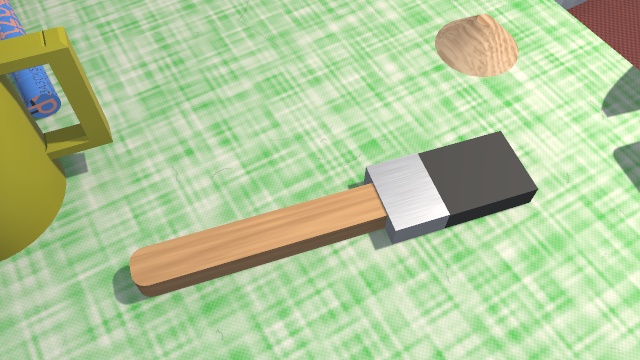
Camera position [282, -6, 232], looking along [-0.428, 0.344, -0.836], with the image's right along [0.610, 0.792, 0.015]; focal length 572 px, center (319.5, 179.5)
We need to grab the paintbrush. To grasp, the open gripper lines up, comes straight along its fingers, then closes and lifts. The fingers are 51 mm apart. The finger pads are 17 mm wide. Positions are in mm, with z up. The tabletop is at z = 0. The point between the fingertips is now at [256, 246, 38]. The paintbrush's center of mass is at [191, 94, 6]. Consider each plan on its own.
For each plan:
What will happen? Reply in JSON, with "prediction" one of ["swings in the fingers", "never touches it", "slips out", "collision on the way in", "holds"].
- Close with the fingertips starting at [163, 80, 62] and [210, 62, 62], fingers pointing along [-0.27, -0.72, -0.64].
{"prediction": "never touches it"}
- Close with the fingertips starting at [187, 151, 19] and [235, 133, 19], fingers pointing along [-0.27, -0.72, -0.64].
{"prediction": "never touches it"}
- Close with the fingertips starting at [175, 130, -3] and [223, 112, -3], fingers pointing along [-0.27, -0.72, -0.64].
{"prediction": "collision on the way in"}
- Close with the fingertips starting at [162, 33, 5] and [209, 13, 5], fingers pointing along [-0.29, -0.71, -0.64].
{"prediction": "collision on the way in"}
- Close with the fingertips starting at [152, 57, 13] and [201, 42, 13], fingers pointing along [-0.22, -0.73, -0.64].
{"prediction": "holds"}
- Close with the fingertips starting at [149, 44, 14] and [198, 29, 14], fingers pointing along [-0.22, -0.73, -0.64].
{"prediction": "holds"}
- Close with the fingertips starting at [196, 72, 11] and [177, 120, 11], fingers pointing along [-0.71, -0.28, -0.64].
{"prediction": "collision on the way in"}
